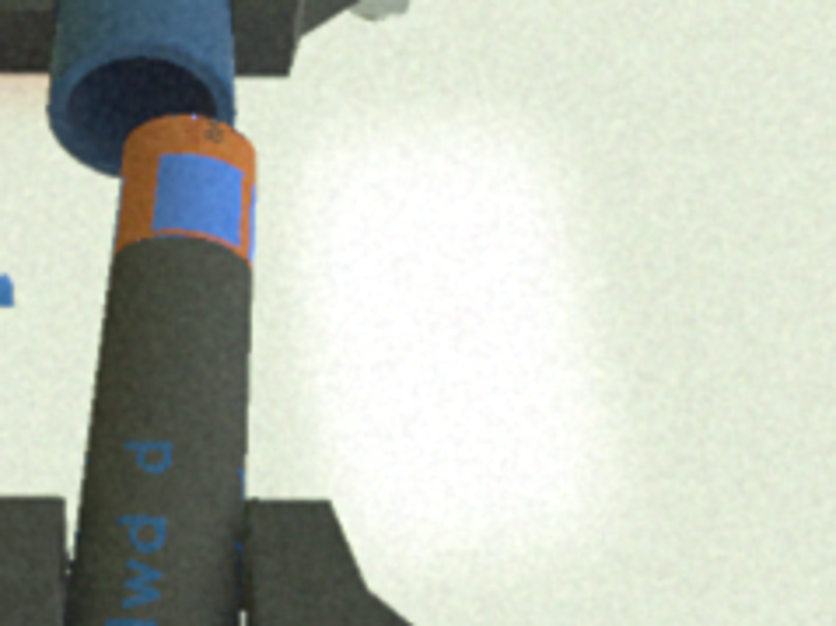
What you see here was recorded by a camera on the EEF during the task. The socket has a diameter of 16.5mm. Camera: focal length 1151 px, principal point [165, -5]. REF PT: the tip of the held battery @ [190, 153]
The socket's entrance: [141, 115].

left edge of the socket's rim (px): [65, 115]
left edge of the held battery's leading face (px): [124, 148]
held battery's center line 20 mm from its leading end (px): [176, 326]
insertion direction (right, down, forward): [0.00, -0.58, 0.81]
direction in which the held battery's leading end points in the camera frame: [0.08, -0.73, 0.67]
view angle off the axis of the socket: 42°
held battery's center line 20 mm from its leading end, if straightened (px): [193, 303]
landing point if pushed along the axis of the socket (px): [190, 131]
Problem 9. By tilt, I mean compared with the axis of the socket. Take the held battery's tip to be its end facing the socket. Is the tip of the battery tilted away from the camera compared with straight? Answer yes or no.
no
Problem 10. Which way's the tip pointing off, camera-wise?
Toward the camera.
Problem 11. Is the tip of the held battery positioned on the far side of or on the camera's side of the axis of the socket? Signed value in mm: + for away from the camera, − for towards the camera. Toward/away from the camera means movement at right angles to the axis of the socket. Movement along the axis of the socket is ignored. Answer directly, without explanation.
2
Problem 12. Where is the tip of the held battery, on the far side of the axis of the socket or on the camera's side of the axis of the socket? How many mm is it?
2 mm to the far side
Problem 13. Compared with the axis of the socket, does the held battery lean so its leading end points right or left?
right
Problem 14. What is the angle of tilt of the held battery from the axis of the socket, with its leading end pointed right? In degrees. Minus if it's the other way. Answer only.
5
